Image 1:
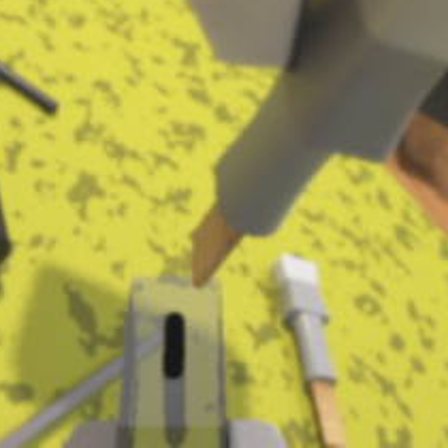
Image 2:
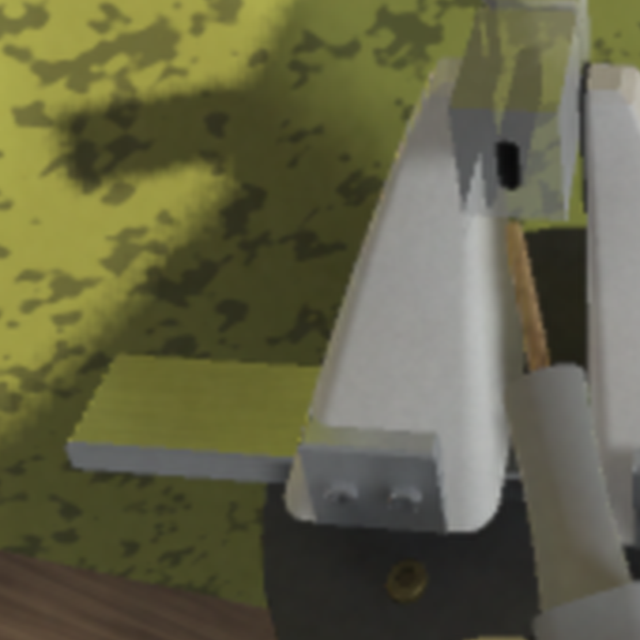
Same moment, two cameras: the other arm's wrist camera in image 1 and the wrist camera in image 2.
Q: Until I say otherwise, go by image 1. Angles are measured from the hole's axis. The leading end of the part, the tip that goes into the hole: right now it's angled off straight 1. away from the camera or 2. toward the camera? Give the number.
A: 1
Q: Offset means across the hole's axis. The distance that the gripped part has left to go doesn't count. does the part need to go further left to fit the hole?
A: yes
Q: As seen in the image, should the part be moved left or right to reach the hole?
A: Left
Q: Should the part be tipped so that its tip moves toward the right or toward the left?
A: Its tip should move toward the right.
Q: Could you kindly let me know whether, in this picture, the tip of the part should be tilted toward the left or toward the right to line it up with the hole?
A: The tip should be tilted toward the right.
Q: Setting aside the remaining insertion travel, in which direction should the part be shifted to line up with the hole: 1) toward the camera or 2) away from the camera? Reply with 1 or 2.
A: 1
